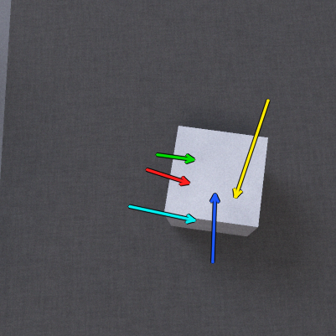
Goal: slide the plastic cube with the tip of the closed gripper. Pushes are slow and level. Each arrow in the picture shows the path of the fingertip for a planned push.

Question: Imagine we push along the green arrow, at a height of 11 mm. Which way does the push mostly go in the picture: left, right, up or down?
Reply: right

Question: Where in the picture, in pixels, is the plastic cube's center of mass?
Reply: (215, 185)

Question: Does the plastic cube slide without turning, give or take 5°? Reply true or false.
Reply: false
